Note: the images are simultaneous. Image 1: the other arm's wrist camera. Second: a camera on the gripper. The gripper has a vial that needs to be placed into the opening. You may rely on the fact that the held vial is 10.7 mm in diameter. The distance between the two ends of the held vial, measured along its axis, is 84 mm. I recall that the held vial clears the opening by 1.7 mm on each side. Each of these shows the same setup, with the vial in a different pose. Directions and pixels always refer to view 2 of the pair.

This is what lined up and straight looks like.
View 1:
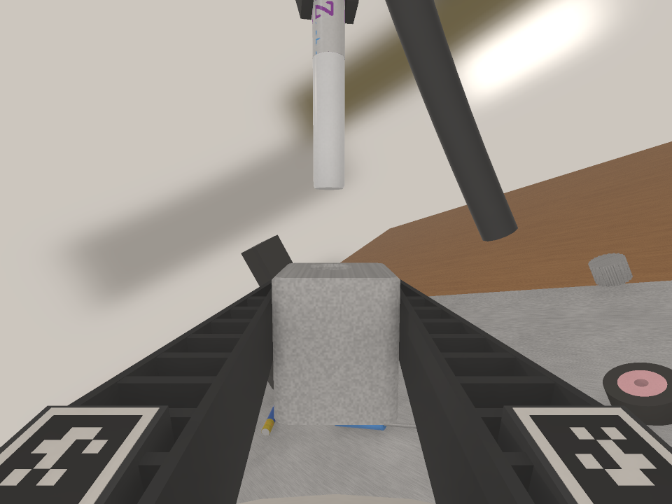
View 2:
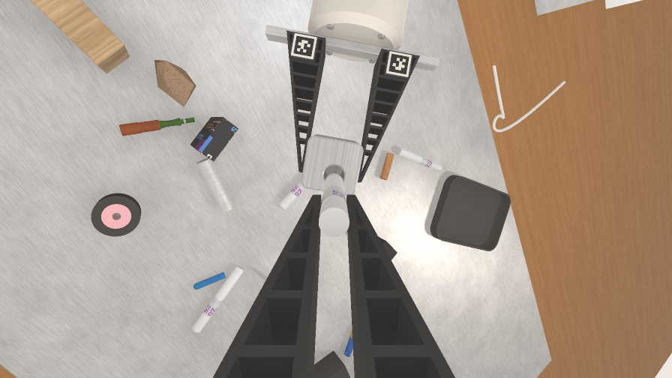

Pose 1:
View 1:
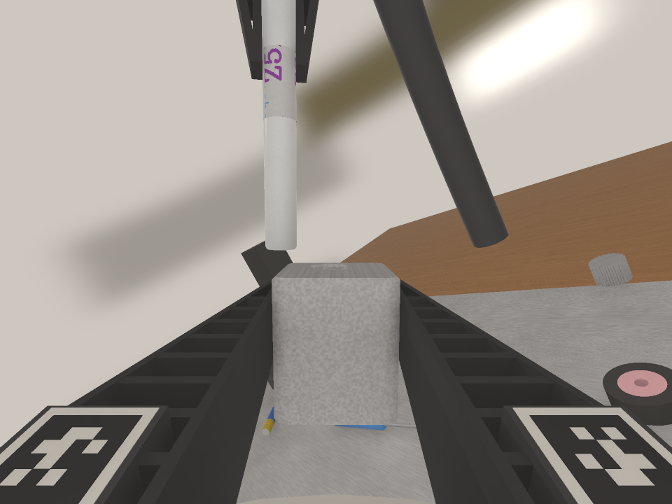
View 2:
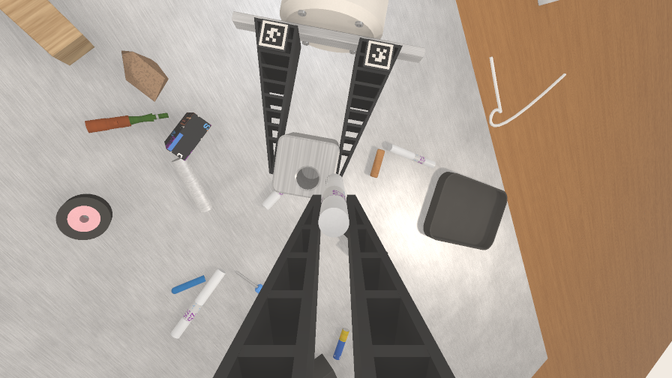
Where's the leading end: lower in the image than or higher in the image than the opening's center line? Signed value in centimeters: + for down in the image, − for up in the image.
0.09
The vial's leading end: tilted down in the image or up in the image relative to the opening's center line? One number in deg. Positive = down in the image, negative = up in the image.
1
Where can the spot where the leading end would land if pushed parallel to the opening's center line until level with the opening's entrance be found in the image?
(334, 180)

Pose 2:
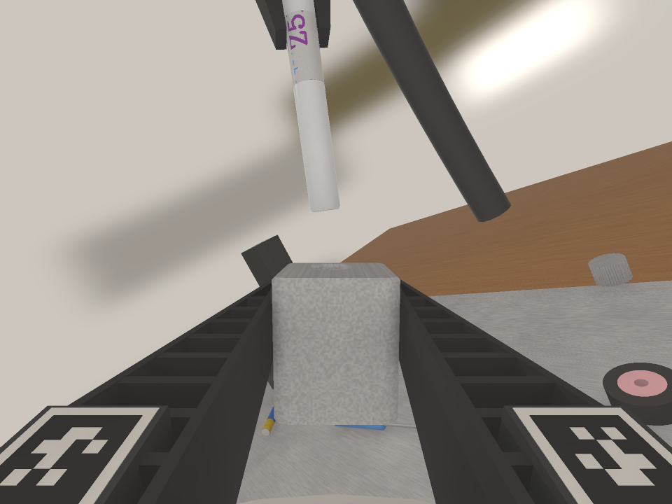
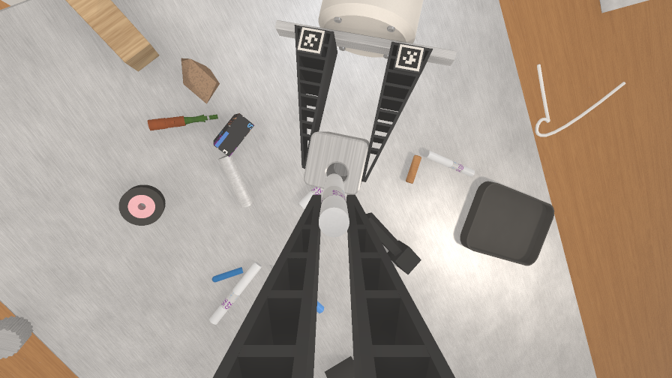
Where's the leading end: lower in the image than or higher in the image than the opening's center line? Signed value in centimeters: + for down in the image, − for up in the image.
0.28
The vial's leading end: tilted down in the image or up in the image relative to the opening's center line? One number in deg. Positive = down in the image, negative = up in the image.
-1
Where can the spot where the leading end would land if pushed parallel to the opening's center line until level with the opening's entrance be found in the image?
(338, 177)

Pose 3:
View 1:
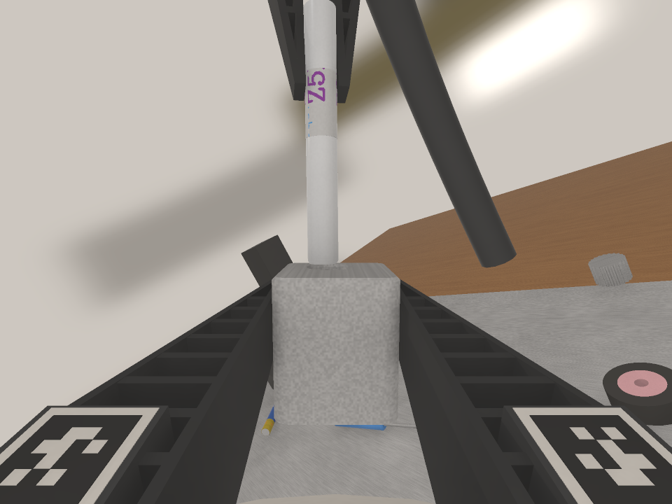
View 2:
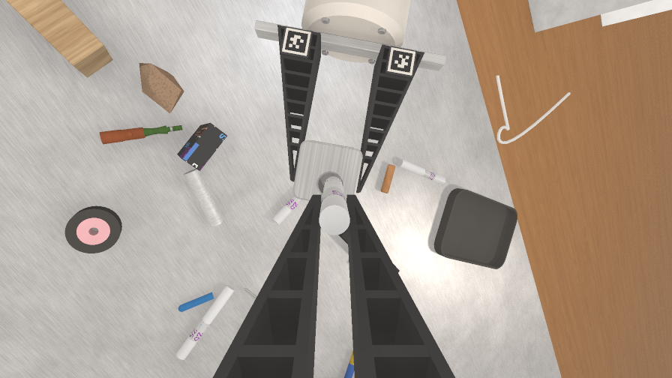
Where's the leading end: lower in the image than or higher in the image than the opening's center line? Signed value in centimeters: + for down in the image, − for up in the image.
0.00
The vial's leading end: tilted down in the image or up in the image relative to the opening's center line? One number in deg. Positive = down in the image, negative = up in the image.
-1
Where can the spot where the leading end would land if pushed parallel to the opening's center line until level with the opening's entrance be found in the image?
(333, 184)

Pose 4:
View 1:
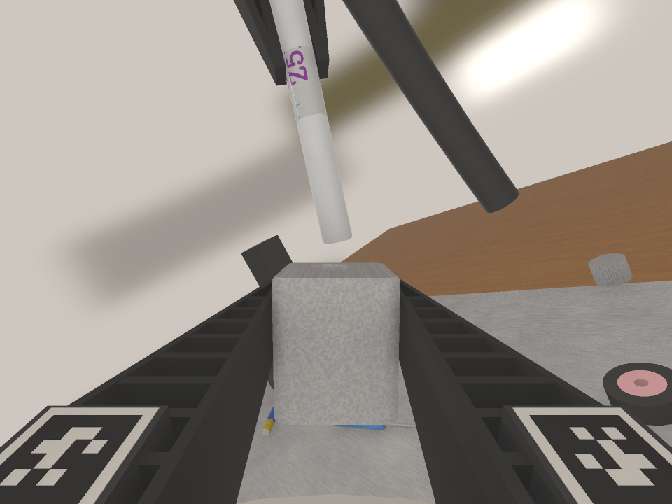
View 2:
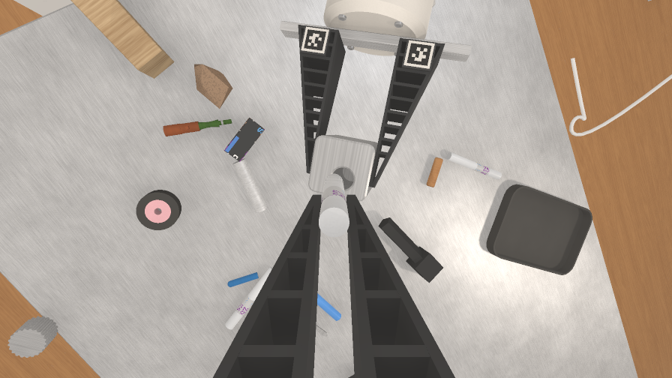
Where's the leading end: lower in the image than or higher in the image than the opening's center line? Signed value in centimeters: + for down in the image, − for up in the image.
0.09
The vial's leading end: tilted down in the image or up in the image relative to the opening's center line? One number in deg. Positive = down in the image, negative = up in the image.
-1
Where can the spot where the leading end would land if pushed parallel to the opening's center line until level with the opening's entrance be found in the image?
(337, 180)

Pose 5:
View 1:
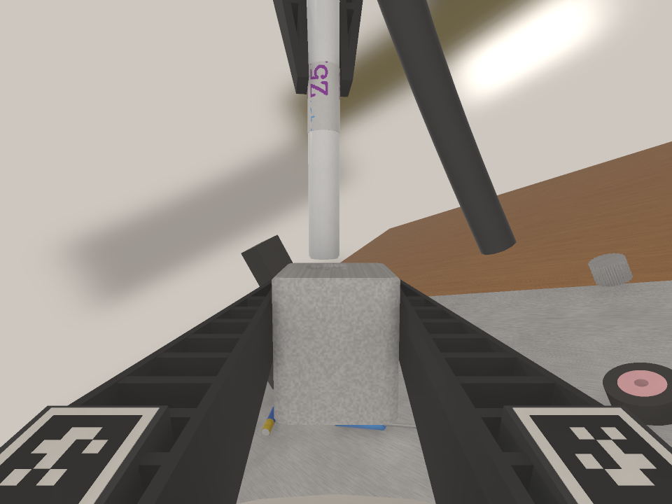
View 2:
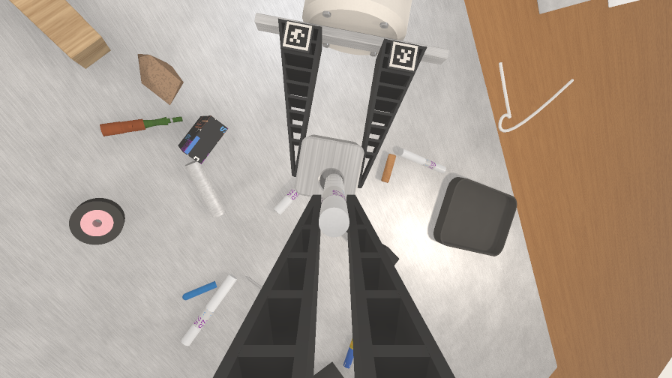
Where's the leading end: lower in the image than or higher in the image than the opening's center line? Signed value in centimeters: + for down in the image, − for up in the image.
0.04
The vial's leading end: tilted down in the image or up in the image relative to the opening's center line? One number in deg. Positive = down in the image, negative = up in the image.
0
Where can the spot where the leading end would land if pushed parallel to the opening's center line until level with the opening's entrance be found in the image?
(334, 181)
